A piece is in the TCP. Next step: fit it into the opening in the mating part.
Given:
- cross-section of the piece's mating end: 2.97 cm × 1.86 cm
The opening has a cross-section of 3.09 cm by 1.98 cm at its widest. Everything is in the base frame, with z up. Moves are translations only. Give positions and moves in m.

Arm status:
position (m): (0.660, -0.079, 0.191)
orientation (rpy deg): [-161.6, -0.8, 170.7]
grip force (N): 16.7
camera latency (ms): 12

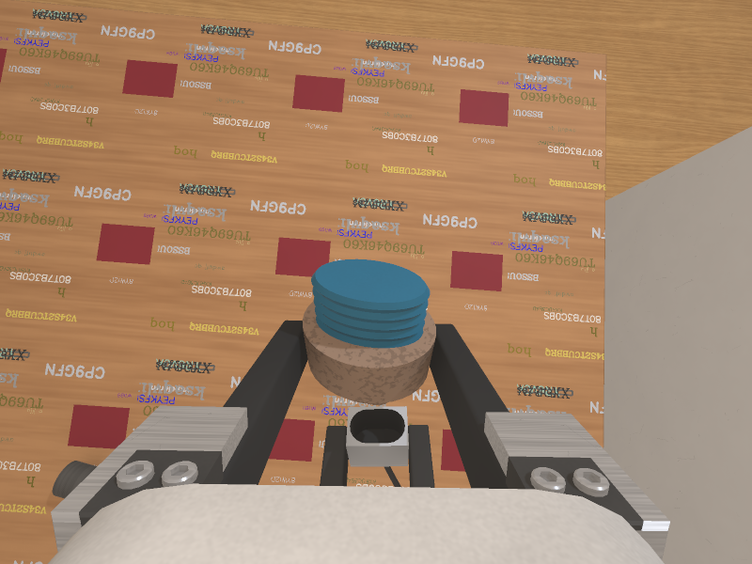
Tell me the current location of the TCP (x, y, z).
(0.660, -0.079, 0.191)
